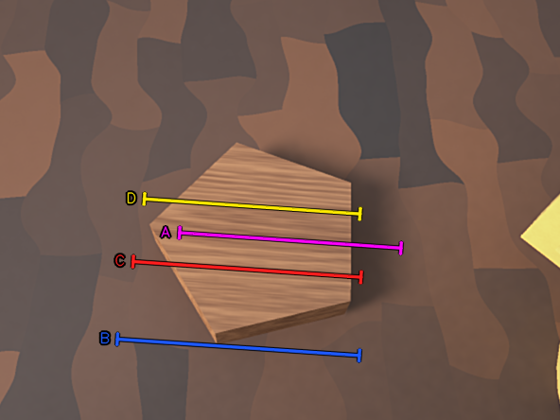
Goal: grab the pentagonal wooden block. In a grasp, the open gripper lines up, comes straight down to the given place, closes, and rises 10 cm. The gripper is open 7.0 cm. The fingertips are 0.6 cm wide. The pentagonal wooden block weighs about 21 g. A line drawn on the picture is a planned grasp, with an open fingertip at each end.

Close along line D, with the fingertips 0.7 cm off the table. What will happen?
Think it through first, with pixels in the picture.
Open fingertips: (144, 198) and (360, 213)
Way in: clear.
The fingers overlap it by 0.5 cm from their tips.
Width at the pads: 5.4 cm
Once gripped, the pads press on it about 20° from head-on.
Weight: about 21 g
Center of mass: (260, 240), 1.2 cm horizontally from the middle of where it's gripped
The pads can hold that.
Answer: It's held firmly, and lifts cleanly.
